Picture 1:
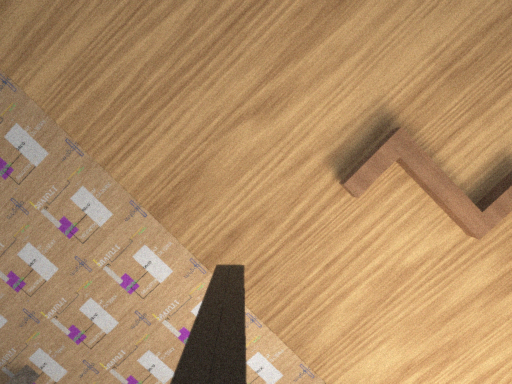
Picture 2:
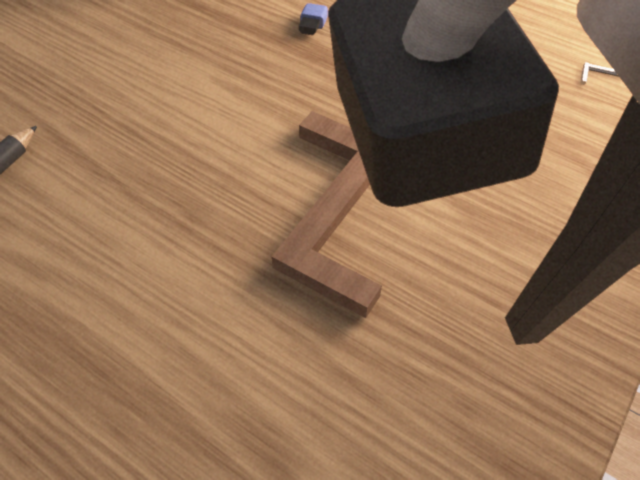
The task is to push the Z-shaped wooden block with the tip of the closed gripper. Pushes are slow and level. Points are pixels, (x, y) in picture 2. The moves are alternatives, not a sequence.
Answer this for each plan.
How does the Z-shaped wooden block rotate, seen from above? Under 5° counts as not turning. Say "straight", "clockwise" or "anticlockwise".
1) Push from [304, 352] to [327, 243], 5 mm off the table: straight
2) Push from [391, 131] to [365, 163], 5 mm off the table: straight
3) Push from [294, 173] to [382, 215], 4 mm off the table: clockwise
